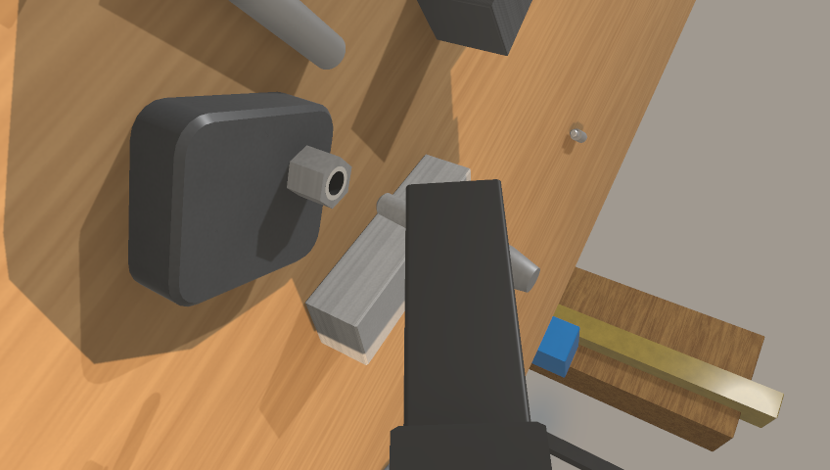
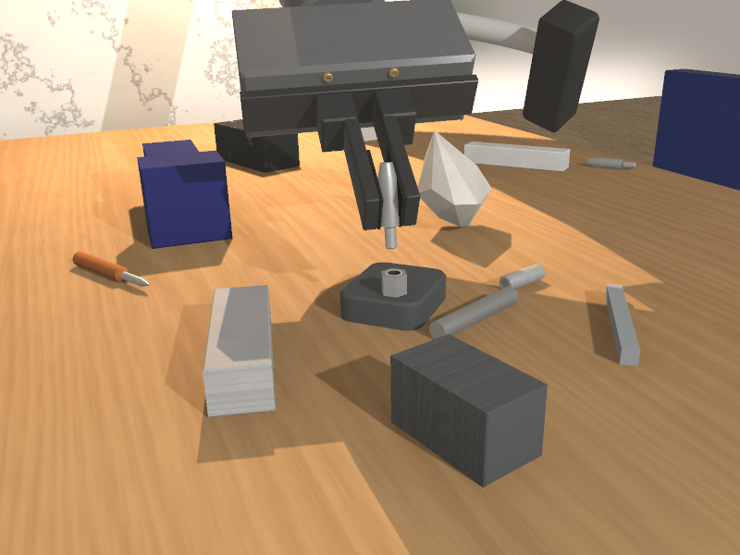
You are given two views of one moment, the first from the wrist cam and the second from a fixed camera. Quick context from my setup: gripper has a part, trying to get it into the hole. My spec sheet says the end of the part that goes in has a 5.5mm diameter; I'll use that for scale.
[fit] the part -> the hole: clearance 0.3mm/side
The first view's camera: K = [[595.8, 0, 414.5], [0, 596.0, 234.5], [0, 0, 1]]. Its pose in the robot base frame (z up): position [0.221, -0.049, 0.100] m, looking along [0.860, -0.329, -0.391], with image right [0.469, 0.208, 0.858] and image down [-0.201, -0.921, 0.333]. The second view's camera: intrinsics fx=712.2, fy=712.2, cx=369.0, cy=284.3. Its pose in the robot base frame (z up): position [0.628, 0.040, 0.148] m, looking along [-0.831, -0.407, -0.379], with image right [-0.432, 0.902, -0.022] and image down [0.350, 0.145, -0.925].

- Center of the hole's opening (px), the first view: (336, 183)
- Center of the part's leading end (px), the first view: (381, 202)
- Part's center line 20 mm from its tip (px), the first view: (452, 238)
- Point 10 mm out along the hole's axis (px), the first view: (370, 196)
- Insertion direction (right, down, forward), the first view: [-0.86, -0.33, 0.39]
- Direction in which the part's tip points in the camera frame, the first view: [-0.80, -0.42, 0.42]
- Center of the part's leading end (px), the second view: (391, 248)
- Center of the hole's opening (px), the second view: (394, 272)
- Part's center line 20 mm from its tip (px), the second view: (388, 206)
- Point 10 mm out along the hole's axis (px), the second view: (393, 253)
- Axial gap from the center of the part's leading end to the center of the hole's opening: 12.6 mm
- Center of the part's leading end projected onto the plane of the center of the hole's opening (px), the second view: (391, 273)
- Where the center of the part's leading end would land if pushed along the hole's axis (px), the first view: (337, 186)

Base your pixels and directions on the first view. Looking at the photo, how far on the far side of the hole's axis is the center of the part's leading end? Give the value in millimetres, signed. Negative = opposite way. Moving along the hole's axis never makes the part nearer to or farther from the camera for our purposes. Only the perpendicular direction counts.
1.1

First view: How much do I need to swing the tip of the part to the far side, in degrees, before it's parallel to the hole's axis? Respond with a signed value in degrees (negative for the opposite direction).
-2

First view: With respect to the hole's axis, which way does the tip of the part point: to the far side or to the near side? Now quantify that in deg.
2 degrees to the far side

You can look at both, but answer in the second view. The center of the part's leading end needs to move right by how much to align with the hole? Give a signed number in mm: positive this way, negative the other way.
1.1
